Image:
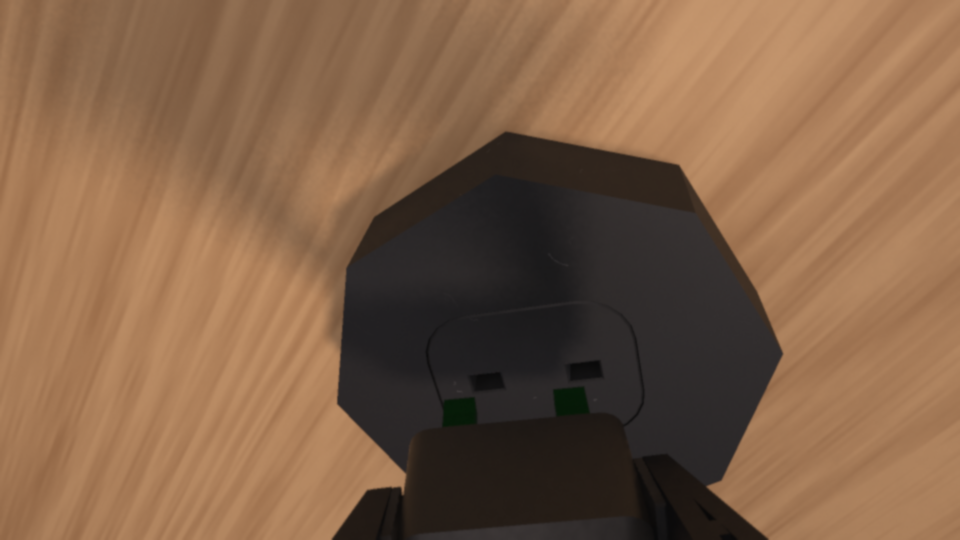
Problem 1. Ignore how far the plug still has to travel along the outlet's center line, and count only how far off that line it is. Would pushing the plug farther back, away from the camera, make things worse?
No

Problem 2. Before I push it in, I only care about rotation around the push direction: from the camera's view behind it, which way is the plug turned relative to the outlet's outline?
Clockwise

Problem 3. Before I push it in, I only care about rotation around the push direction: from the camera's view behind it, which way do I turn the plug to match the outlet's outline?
Counterclockwise

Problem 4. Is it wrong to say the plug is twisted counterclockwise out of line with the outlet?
Yes

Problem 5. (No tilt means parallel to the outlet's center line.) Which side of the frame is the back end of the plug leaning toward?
Right

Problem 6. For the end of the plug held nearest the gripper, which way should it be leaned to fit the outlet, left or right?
left

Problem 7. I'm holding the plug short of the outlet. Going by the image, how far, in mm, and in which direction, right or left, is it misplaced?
3.9 mm, left

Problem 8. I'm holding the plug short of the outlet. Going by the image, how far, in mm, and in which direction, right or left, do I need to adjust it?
3.9 mm, right

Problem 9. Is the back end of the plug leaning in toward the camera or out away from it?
toward

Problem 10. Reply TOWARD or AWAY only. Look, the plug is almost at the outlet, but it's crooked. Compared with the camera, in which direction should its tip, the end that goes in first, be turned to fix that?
TOWARD
